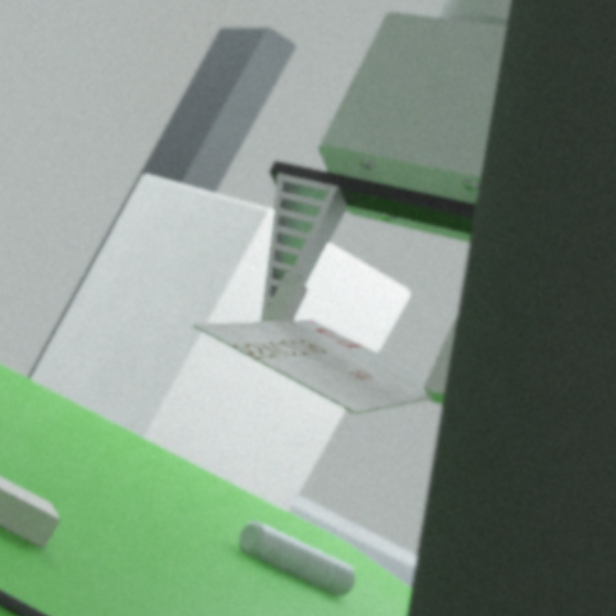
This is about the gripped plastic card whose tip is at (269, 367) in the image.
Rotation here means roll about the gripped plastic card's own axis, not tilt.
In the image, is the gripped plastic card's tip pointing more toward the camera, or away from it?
Toward

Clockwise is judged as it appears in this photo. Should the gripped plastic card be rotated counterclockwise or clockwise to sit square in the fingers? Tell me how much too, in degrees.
10 degrees counterclockwise

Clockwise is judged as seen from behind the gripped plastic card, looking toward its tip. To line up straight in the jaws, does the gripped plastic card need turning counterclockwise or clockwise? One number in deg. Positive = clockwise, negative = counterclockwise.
10

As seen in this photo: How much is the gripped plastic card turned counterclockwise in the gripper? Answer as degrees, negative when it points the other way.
-10

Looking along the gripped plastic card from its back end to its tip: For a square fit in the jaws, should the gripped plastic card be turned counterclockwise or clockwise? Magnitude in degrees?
10 degrees clockwise
